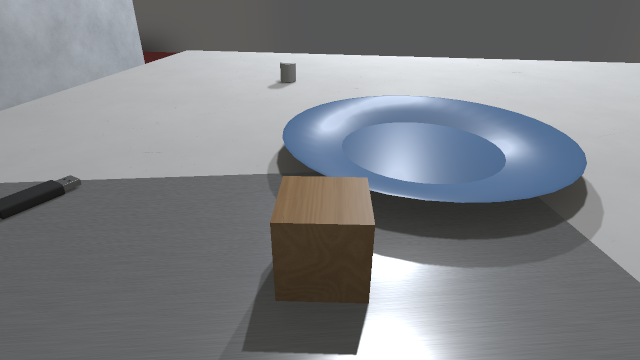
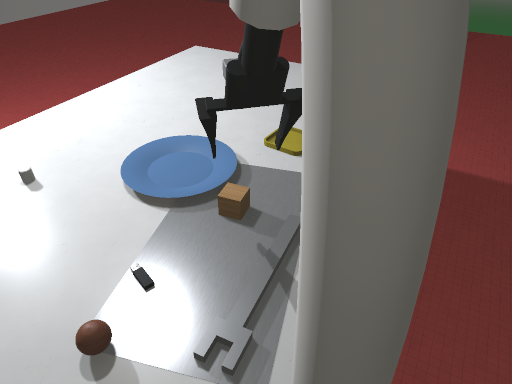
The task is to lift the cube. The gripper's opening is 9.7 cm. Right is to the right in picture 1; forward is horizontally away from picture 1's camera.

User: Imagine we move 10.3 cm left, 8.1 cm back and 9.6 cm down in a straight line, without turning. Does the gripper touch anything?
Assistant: No
